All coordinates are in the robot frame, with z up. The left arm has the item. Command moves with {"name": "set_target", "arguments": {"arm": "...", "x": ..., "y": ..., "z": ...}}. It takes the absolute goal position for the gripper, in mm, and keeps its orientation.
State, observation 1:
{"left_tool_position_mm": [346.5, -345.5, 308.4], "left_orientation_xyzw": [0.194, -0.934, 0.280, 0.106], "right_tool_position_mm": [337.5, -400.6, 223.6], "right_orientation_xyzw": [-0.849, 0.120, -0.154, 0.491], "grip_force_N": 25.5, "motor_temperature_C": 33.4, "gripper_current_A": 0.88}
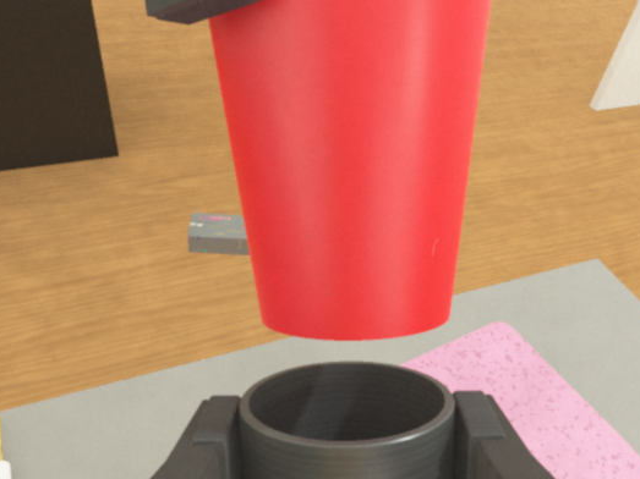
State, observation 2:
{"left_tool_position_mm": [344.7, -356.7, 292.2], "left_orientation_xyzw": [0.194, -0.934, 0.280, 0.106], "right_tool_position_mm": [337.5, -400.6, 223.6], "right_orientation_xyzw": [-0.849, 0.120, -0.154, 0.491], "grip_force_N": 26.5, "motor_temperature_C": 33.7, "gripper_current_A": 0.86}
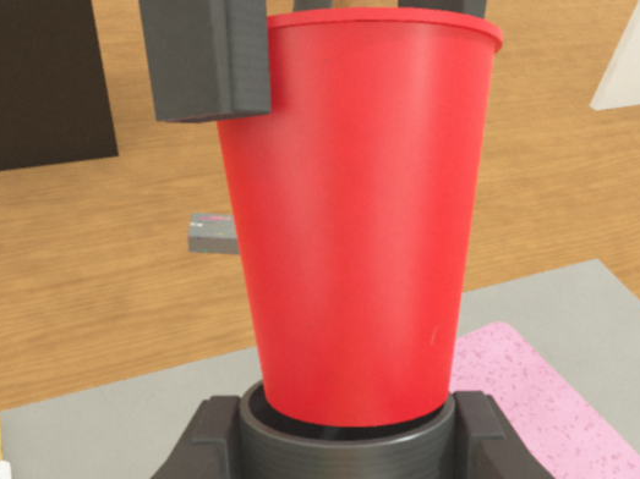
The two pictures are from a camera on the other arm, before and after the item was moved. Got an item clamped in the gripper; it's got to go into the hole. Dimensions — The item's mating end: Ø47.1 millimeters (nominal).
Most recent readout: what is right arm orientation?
[-0.849, 0.120, -0.154, 0.491]
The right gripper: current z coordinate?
223.6 mm
